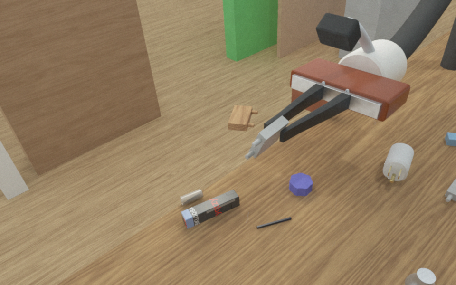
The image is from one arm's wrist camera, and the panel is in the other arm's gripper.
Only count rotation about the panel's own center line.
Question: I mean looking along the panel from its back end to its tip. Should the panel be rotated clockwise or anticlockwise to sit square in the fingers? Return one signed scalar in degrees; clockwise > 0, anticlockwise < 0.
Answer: 25

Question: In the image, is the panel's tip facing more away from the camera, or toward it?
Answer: Toward

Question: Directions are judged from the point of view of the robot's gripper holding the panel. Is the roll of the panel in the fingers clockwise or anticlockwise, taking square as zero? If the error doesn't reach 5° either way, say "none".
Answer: Anticlockwise

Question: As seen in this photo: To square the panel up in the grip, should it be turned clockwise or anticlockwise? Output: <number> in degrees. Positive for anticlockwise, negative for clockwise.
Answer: 25

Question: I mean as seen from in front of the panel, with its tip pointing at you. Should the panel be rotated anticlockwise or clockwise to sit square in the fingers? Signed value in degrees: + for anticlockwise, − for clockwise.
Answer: 25
